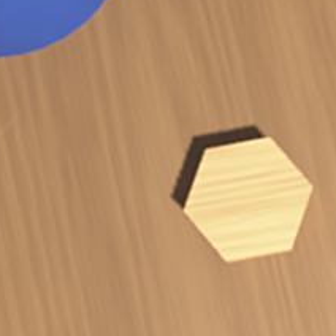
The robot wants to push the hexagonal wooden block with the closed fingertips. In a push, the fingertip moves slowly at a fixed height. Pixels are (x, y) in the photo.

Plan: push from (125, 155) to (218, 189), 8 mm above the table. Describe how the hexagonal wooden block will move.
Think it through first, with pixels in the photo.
In the photo, it goes mostly right.
The center of mass is at (248, 200).
The push's line passes through the center of mass.
Pushing right, through the center of mass, slides it with almost no turn.
Answer: It slides along with almost no turn.
